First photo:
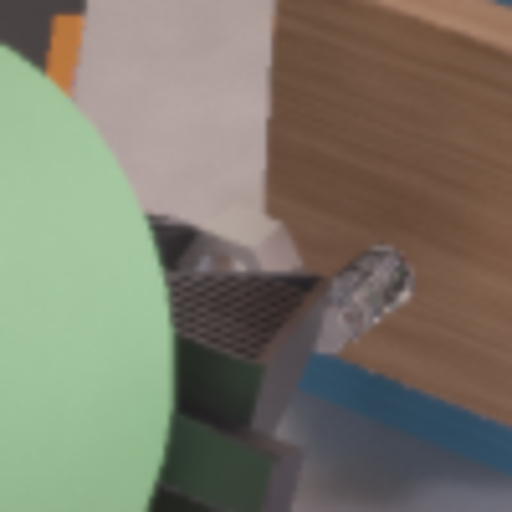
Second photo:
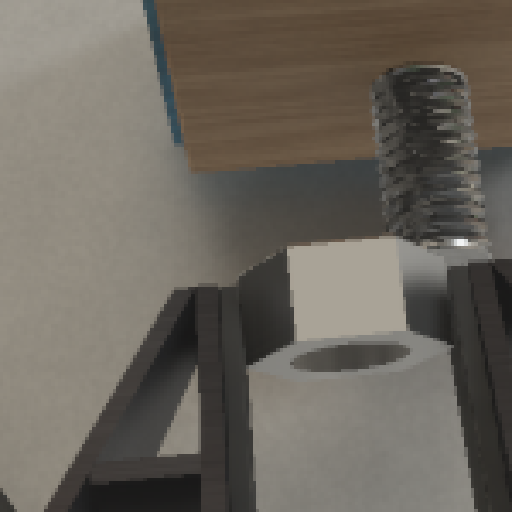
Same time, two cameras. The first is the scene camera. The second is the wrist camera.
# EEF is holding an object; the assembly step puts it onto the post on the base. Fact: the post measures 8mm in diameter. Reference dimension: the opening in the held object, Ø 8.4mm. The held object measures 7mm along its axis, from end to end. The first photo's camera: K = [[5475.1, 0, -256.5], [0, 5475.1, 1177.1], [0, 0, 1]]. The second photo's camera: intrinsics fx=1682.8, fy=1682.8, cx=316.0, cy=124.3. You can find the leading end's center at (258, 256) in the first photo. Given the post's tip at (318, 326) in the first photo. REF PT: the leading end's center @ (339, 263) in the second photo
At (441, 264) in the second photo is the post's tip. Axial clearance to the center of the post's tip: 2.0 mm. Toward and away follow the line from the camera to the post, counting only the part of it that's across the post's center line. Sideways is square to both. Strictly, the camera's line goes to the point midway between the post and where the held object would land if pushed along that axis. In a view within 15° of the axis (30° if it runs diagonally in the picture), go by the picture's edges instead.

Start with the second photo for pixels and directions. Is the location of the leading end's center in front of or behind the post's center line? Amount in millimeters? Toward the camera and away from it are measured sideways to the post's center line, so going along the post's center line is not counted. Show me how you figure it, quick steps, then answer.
The second photo: leading end at (339, 263), post at (441, 264)
The first photo: leading end at (258, 256), post at (318, 326)
Let g be the gap along the axis, d the offset away from the second photo's camera, and s the offset to the right in the second photo
s ≈ -7.4 mm
In the second photo it looks -0.9 mm out along the axis: 0.95 g + 0.32 d + 0.01 s = -0.9
In the first photo it looks -11.1 mm across the axis (down is positive): 0.7 d + 0.72 s = -11.1
Solving: g = 1.9 mm, d = -8.2 mm
Final answer: in front, 8.2 mm
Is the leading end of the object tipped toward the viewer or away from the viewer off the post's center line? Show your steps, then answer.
If it were straight, the object would be seen about 71° from end-on
It's seen about 74° from end-on
Its back end leans 74 - 71 = 3° away from the viewer, so its leading end points toward the viewer
Final answer: toward
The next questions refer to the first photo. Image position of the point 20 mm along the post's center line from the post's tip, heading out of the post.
(223, 398)
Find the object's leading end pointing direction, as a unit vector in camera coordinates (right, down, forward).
[0.62, -0.57, 0.54]
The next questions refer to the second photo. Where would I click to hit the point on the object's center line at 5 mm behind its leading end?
(347, 332)
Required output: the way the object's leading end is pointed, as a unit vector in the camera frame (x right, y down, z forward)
[-0.10, -0.93, 0.35]
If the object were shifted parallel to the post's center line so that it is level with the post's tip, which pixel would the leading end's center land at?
(337, 237)
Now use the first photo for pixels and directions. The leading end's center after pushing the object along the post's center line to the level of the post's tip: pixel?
(268, 249)
